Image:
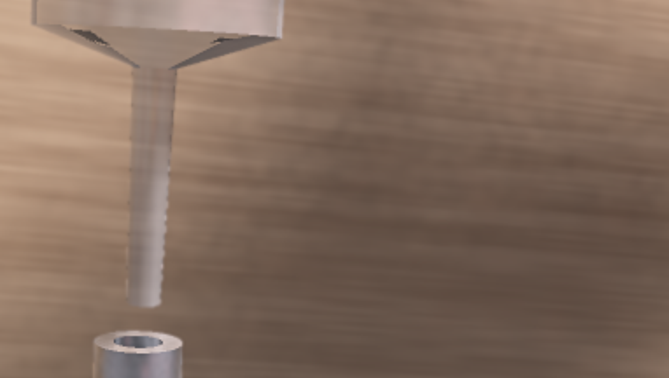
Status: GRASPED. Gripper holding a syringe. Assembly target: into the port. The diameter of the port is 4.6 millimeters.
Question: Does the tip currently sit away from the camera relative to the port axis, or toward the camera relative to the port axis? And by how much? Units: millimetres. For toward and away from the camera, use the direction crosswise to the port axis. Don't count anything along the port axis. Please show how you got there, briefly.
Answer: Tip at [142, 302], port at [138, 341]
Gap along the axis ≈ 3.9 mm
Pushed straight in, it lands at [141, 344]
Its miss has a component of 3.2 px toward the camera
Scale that way ≈ 2.74 px/mm
Offset = 3.2 / 2.74 = 1.2 mm
Answer: toward, 1.2 mm

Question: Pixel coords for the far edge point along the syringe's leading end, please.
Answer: [143, 298]

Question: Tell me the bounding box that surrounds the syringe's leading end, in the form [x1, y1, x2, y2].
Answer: [126, 298, 159, 307]

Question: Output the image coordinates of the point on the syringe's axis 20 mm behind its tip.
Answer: [154, 77]

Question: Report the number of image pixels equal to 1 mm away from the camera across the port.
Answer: 2.7

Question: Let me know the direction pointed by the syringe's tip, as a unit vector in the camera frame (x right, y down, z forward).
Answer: [-0.05, 0.98, 0.20]

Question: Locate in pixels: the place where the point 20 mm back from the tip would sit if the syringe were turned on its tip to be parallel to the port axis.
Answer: [150, 77]
